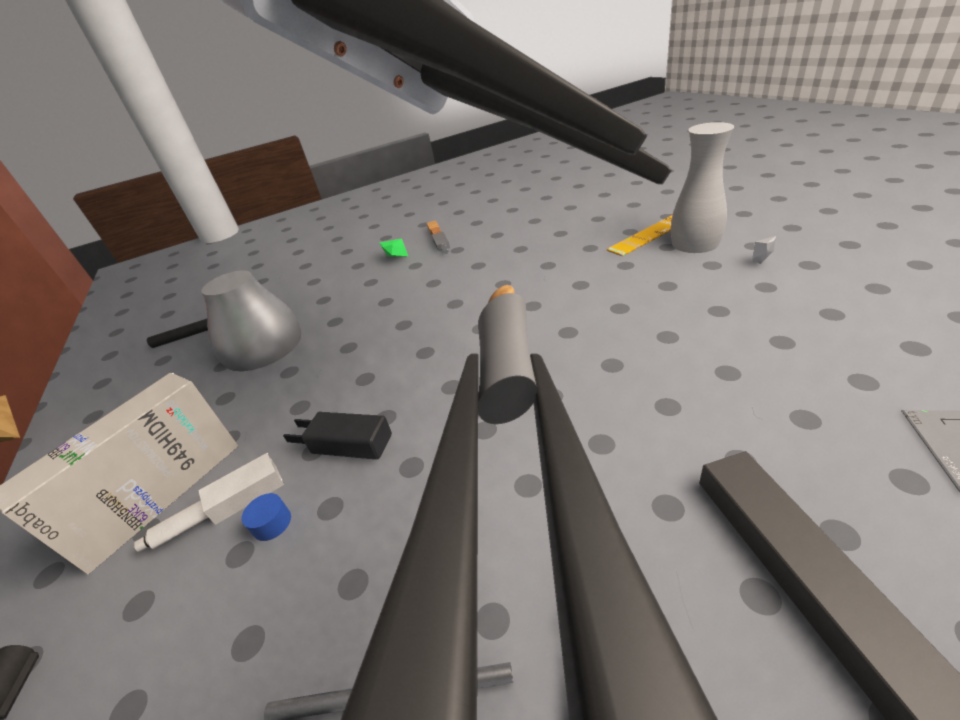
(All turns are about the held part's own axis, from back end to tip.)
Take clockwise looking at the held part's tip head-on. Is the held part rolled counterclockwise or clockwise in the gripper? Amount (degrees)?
31° counterclockwise
